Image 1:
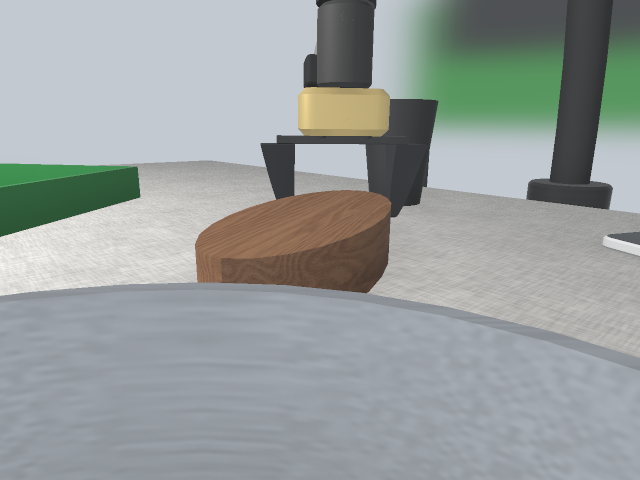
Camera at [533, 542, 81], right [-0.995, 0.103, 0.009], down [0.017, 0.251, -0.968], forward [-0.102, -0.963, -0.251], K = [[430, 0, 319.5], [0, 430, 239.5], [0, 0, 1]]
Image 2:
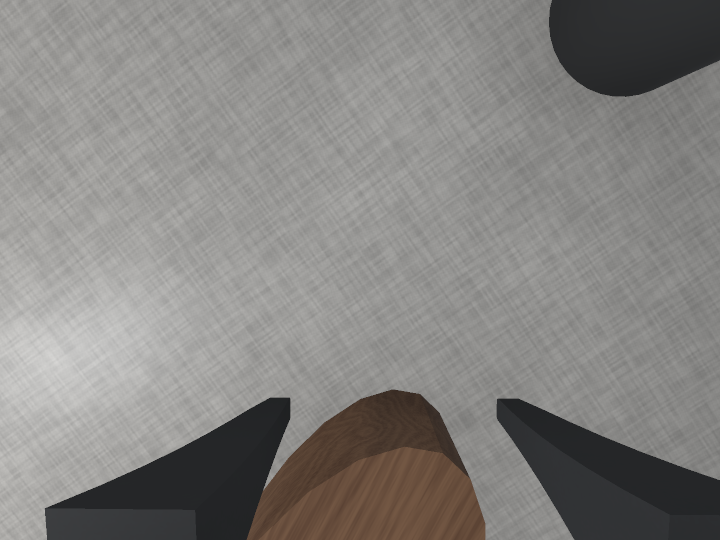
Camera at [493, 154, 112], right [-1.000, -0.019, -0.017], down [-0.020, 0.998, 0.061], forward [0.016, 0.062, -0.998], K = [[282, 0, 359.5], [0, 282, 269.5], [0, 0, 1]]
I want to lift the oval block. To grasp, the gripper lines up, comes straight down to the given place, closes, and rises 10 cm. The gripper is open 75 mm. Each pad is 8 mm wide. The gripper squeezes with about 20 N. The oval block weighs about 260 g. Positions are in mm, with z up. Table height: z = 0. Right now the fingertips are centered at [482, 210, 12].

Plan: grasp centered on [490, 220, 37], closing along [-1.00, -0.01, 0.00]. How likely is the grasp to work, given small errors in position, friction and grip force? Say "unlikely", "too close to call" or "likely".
unlikely

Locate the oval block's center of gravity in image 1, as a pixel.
[313, 240]
